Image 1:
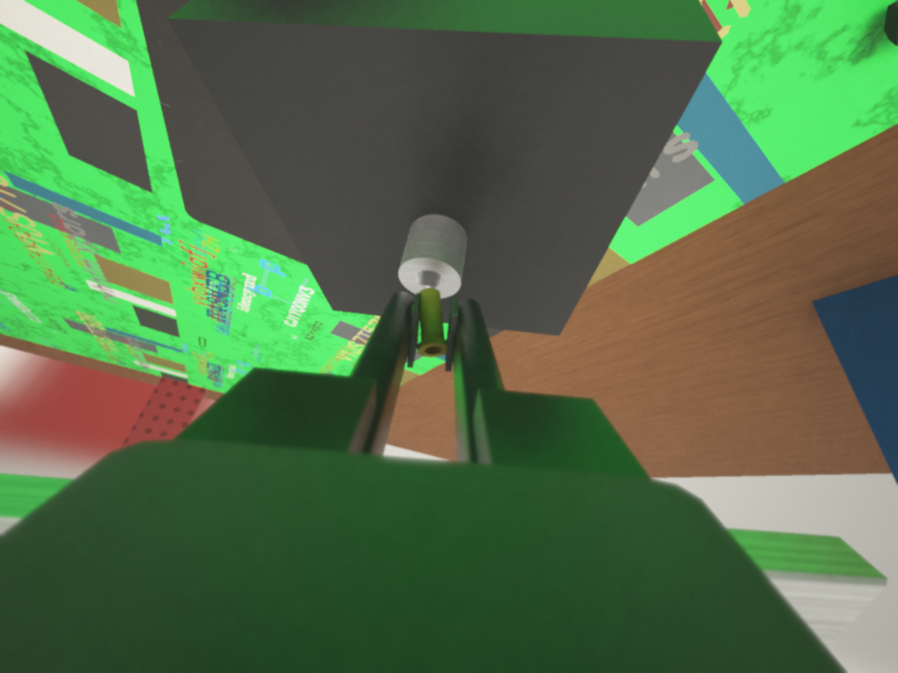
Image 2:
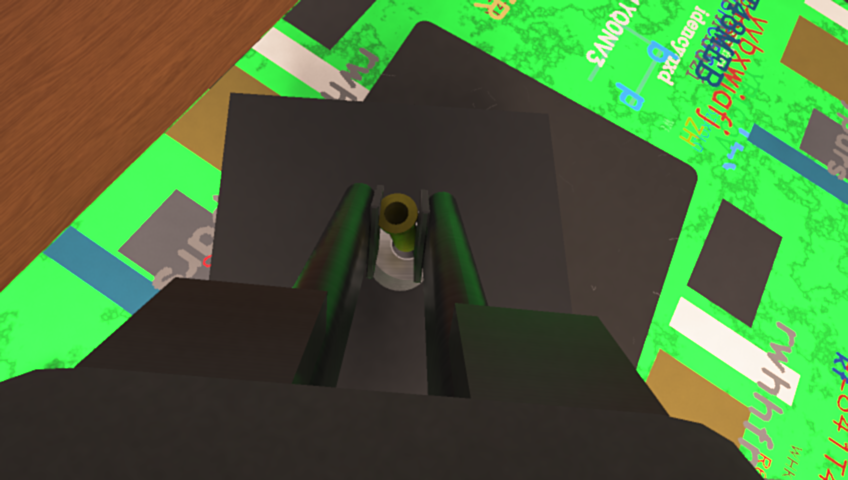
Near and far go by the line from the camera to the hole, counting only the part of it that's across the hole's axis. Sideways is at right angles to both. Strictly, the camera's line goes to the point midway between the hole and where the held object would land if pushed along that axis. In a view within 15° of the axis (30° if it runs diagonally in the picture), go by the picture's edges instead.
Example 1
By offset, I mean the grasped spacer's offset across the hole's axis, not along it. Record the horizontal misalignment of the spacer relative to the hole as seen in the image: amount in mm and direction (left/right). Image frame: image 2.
0.8 mm left
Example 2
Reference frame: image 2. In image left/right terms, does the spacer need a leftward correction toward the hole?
No
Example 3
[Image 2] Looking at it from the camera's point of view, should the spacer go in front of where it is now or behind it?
behind
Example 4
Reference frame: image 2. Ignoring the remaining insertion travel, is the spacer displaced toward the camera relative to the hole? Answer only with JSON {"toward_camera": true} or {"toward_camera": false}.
{"toward_camera": true}
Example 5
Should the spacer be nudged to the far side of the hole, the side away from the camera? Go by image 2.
Yes
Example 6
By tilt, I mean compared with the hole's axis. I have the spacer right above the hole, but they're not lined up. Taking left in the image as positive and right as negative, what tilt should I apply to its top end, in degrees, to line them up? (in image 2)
-13°
